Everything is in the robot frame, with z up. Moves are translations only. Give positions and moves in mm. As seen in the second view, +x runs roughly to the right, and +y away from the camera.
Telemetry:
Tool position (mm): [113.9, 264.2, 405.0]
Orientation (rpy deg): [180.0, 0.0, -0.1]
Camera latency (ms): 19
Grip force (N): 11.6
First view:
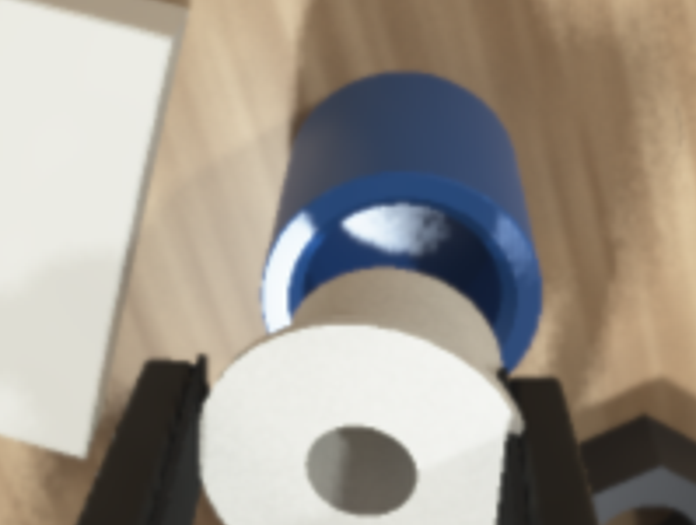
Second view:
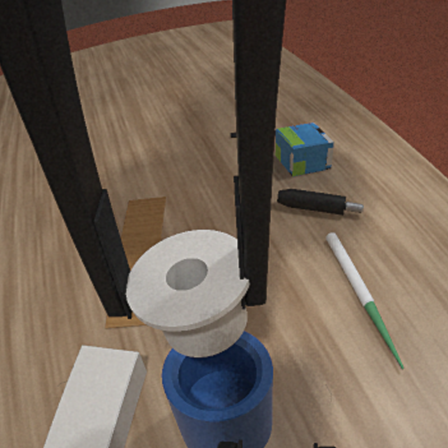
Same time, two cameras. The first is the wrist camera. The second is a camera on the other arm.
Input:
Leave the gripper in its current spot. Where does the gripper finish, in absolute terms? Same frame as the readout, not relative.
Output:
[113.9, 264.2, 405.0]
